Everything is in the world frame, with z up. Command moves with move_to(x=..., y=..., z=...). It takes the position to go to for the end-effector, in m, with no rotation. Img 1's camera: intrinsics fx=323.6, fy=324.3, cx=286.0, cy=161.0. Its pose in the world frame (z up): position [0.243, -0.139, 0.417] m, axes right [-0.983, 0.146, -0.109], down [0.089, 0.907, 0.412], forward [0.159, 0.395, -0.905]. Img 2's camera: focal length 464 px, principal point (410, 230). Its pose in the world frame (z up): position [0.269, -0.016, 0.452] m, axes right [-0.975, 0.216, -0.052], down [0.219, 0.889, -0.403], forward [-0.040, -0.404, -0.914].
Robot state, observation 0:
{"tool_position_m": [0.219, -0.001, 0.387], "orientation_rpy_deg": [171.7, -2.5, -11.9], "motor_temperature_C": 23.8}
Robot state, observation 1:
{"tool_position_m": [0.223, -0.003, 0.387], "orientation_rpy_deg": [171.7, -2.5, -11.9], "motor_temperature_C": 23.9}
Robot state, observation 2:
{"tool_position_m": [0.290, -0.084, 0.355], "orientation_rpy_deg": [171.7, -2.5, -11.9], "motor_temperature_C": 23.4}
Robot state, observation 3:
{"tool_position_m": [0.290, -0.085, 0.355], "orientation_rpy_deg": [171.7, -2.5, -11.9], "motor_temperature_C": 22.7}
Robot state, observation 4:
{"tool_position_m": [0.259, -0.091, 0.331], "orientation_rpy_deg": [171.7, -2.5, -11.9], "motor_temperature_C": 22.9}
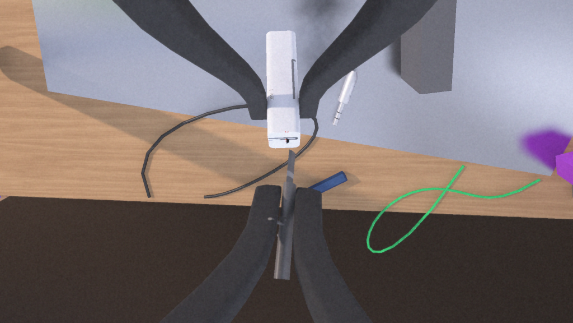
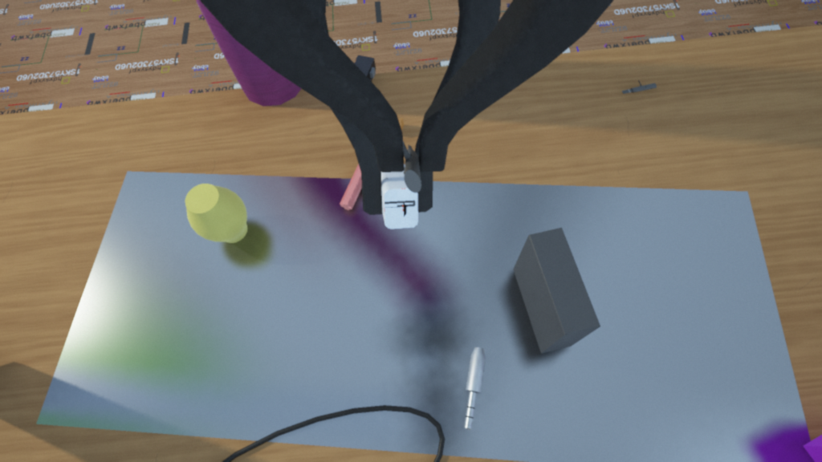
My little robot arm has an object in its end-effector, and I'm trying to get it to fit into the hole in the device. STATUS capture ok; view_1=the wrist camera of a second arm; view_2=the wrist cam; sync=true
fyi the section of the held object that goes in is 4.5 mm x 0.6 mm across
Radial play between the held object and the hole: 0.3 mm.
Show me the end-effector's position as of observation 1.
[0.223, -0.003, 0.387]
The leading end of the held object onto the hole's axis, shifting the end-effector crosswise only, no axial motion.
move_to(x=0.265, y=-0.074, z=0.313)
